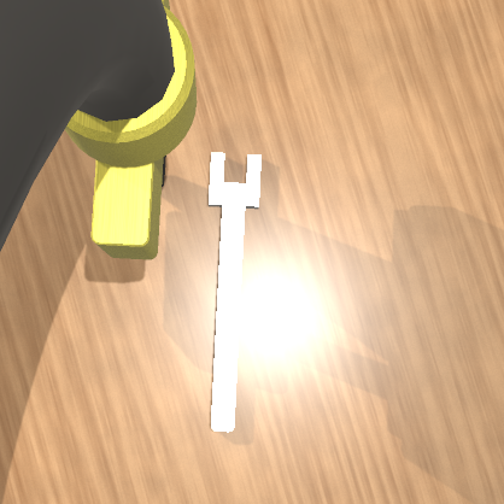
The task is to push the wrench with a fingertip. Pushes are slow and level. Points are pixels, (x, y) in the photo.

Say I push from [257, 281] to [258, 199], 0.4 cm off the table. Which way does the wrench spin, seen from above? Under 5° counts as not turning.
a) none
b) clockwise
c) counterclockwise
a
